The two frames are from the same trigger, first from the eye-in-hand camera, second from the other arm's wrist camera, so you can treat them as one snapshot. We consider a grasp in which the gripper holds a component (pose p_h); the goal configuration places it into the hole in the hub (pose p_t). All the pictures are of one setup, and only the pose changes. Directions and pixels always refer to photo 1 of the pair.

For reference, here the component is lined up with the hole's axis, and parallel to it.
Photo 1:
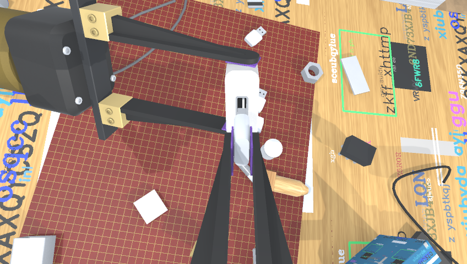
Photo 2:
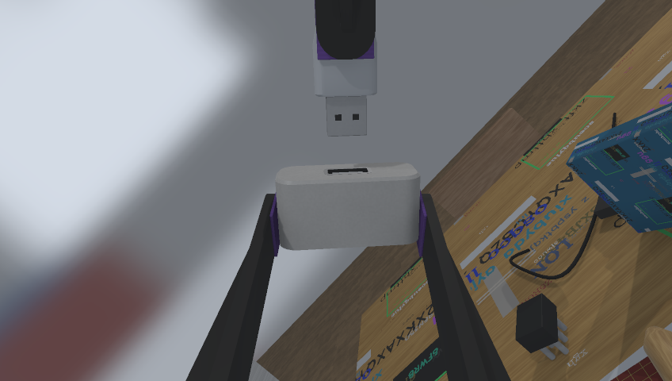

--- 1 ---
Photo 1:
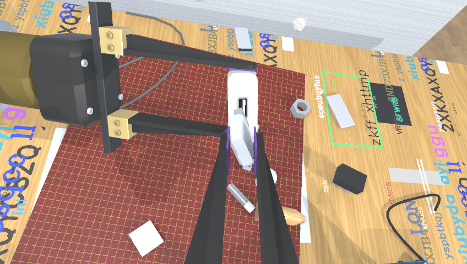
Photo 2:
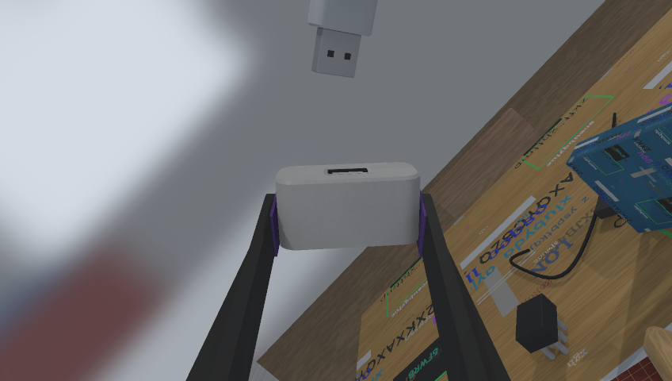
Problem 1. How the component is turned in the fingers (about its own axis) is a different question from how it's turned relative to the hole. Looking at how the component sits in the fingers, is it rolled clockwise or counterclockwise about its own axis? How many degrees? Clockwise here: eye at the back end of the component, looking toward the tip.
21 degrees counterclockwise
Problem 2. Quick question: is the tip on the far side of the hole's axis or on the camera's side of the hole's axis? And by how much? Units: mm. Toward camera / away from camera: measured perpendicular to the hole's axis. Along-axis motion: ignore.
4.1 mm to the camera's side
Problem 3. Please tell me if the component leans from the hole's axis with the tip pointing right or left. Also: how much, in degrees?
4 degrees right
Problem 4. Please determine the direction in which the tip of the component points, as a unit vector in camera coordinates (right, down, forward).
[0.00, -0.54, 0.84]

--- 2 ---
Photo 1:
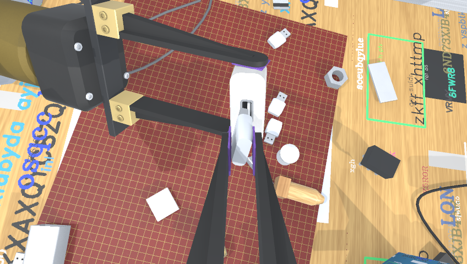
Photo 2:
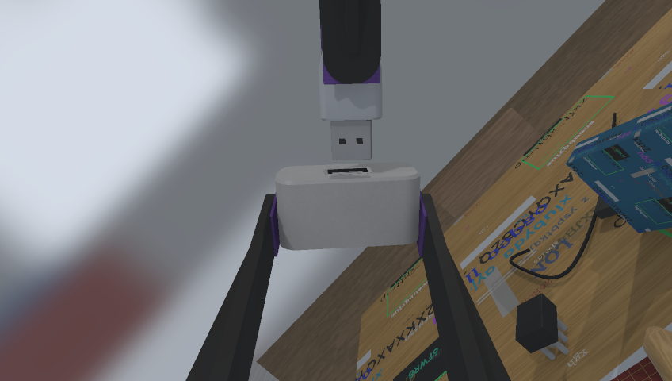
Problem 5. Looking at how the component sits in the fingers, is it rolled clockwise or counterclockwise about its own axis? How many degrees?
14 degrees clockwise
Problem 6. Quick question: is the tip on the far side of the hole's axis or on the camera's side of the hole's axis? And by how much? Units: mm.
1.8 mm to the far side
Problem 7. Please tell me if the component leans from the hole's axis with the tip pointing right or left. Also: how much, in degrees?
6 degrees left
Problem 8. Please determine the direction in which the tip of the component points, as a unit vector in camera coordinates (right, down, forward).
[0.00, -0.54, 0.84]

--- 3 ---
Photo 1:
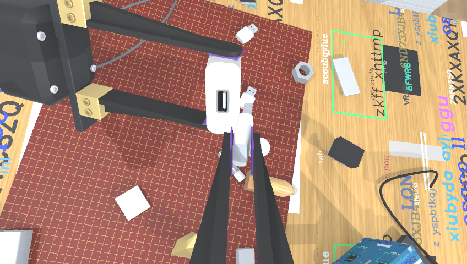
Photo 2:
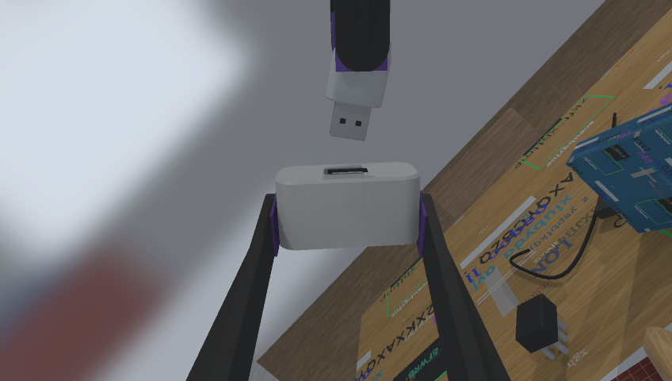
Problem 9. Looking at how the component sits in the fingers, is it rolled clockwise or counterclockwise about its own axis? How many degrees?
2 degrees clockwise
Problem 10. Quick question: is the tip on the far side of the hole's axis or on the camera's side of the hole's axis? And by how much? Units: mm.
1.0 mm to the far side
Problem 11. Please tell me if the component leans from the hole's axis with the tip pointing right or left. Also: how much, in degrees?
7 degrees right
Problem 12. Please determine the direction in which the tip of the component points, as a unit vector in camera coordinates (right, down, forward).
[0.14, -0.69, 0.71]

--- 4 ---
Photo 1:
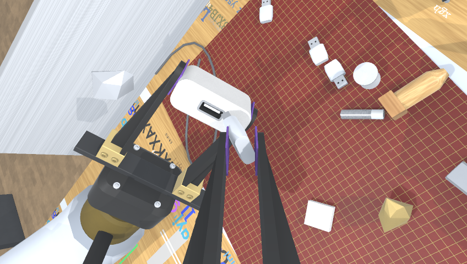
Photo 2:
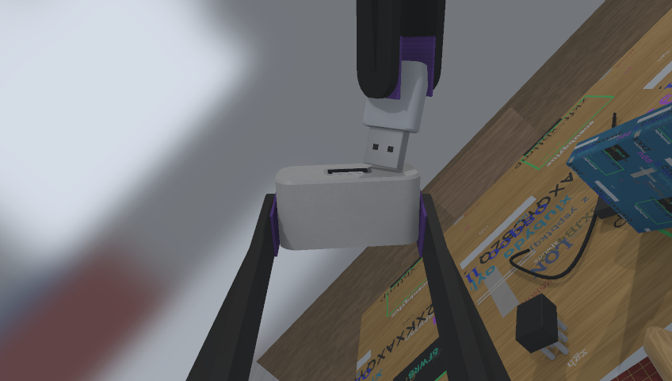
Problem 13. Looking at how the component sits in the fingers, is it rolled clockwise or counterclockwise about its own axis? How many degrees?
22 degrees counterclockwise
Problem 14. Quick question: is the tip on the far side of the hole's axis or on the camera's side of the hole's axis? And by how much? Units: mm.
4.4 mm to the far side
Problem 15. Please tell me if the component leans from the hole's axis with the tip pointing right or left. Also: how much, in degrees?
16 degrees left
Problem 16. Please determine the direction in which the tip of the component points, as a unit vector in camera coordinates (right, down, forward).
[-0.29, -0.45, 0.85]
